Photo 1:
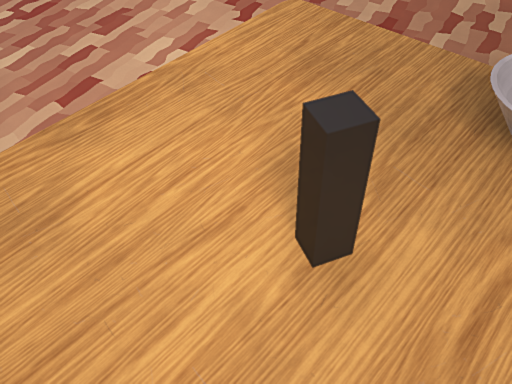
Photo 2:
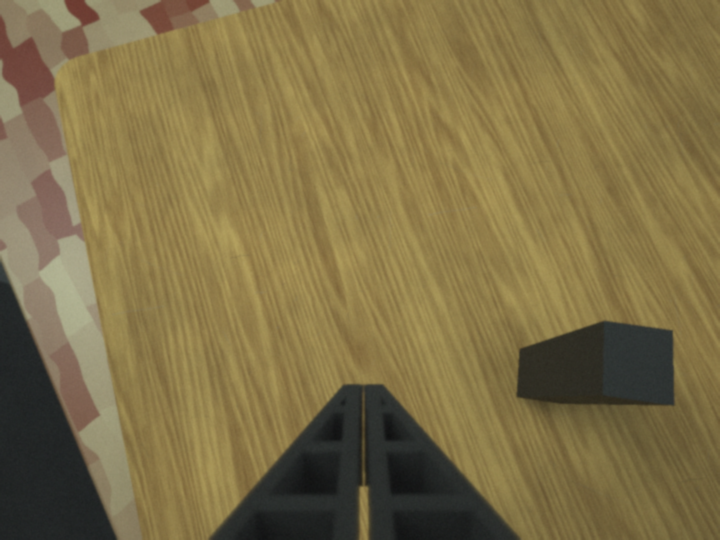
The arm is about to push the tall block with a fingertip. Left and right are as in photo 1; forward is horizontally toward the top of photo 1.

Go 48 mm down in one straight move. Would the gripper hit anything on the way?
No.
